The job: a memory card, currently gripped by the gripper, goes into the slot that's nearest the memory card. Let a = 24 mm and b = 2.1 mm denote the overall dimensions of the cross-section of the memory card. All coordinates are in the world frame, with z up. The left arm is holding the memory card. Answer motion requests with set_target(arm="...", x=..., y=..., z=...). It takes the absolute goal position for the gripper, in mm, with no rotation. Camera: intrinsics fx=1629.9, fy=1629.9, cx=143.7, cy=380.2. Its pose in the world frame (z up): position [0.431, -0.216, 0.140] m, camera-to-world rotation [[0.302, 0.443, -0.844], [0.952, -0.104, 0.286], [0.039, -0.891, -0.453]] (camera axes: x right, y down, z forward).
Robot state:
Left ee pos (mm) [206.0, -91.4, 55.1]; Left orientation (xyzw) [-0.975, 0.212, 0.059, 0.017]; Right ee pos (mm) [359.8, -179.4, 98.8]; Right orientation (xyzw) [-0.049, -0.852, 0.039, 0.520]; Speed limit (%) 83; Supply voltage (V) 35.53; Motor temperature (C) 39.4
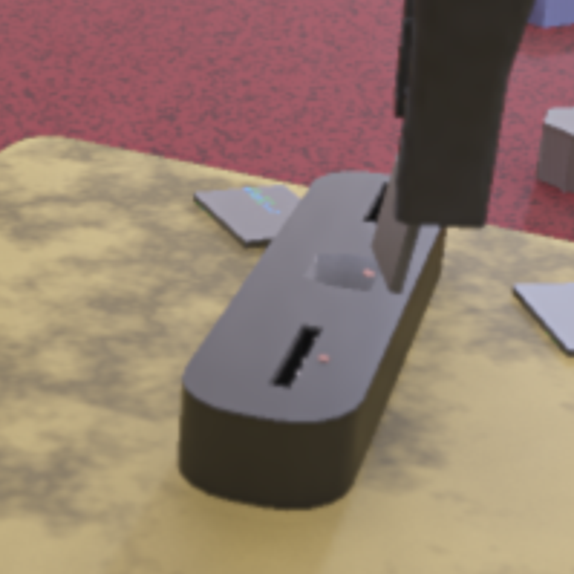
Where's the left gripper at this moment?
[206.0, -91.4, 55.1]

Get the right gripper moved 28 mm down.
set_target(arm="right", x=359.8, y=-179.4, z=70.8)

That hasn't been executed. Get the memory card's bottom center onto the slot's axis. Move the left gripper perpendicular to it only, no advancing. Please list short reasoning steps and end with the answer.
Now at [206.0, -91.4, 55.1]
Move by [-8.7, -10.6, 0.0]
x: 206.0 - 8.7 = 197.3
y: -91.4 - 10.6 = -102.0
z: 55.1 + 0.0 = 55.1
Answer: set_target(arm="left", x=197.3, y=-102.0, z=55.1)
